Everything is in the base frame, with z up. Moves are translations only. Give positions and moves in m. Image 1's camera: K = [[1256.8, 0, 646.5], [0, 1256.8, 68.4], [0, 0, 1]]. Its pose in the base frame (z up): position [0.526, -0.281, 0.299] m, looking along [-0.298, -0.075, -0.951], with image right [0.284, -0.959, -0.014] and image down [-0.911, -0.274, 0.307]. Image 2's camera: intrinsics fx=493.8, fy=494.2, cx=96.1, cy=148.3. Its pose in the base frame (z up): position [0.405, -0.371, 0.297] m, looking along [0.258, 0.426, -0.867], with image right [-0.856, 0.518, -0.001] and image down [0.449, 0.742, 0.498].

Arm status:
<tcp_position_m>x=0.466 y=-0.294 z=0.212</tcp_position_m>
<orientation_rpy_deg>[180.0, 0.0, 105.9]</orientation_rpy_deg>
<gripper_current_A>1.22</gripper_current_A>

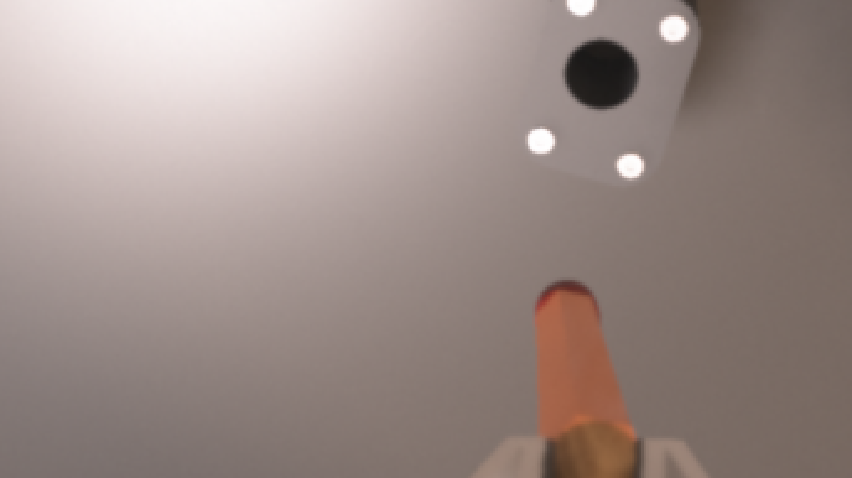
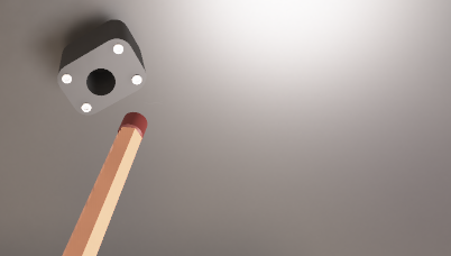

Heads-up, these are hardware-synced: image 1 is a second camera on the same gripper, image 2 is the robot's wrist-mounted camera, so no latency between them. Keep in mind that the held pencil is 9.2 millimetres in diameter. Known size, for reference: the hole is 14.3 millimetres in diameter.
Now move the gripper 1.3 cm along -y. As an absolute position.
x=0.466 y=-0.307 z=0.212
